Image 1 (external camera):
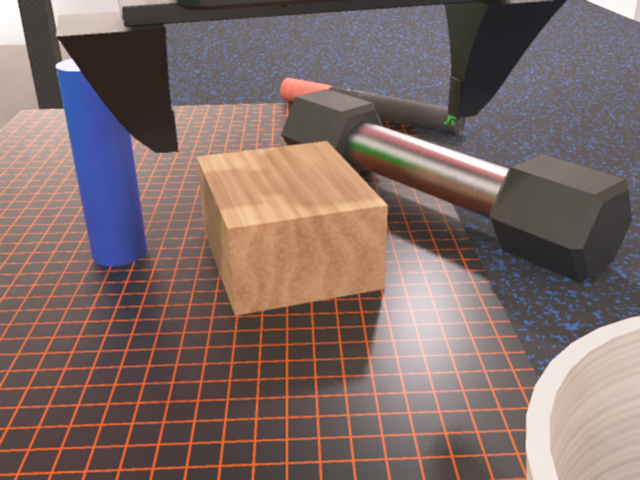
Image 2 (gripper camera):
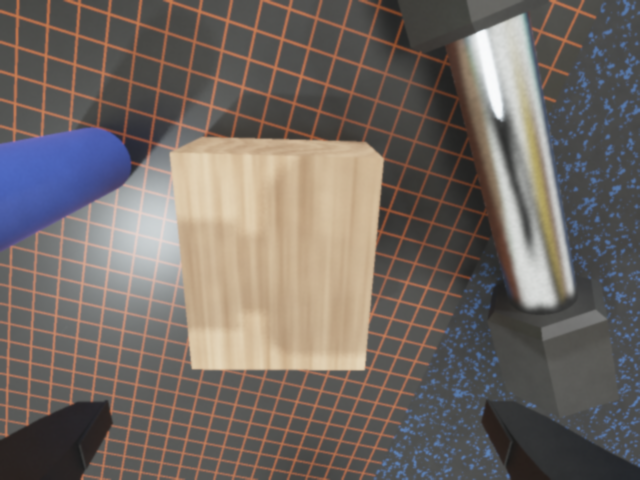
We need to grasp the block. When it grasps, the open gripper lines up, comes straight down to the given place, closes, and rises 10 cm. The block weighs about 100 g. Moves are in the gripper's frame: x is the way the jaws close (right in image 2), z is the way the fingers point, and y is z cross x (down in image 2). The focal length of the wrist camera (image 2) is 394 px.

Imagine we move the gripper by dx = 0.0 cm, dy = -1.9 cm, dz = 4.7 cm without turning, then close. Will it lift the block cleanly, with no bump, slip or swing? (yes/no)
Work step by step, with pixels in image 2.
Open fingertips: (162, 274) and (441, 277)
Their height above the table: 1.9 cm
Way in: clear.
The fingers overlap it by 1.8 cm from their tips.
Width at the pads: 6.1 cm
Once gripped, the pads press on it head-on.
Weight: about 100 g
Center of mass: (281, 251), 1.0 cm horizontally from the middle of where it's gripped
The pads can hold that.
Answer: yes

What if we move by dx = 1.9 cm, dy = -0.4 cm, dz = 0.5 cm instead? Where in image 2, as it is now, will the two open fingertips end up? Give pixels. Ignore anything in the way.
(185, 387) and (541, 387)

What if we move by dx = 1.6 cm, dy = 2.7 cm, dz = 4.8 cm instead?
(214, 372) and (462, 372)

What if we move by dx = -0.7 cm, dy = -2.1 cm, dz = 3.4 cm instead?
(127, 286) and (434, 289)

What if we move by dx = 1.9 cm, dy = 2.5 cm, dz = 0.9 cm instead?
(195, 448) and (513, 446)

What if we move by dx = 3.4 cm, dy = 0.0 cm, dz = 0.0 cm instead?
(235, 411) and (598, 410)
